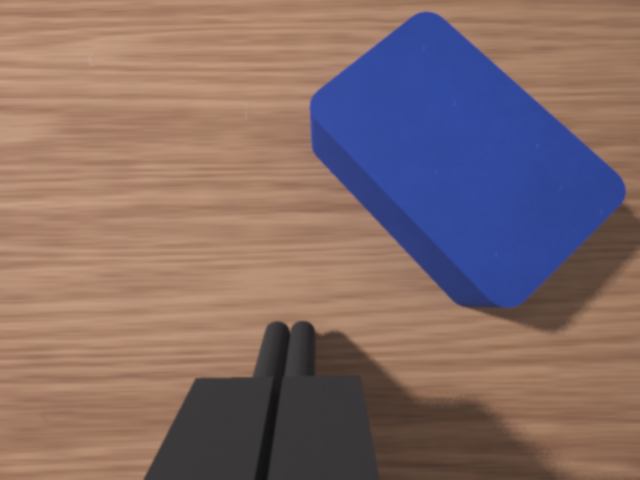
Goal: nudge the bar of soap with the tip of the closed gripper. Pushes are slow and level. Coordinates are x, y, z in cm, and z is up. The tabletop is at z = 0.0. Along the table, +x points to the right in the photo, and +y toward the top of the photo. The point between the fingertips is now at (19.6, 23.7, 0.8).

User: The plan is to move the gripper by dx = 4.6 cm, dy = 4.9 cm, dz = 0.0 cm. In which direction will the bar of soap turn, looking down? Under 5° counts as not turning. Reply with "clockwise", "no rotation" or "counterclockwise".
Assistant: no rotation
